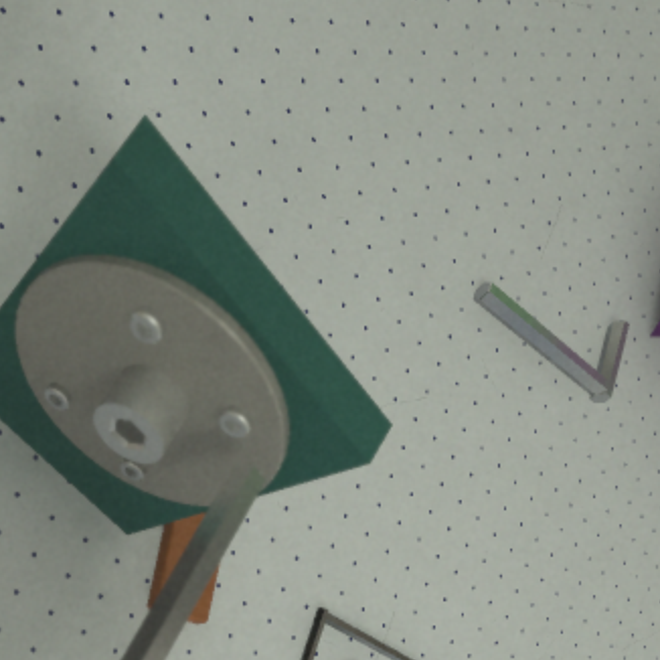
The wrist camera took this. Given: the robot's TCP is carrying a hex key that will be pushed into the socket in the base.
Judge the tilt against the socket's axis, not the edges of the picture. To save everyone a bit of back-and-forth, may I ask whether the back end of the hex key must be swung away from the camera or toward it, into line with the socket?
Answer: Away

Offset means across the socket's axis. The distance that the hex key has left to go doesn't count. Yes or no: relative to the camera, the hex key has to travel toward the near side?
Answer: No

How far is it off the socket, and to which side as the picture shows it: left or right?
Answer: 19.9 mm to the right
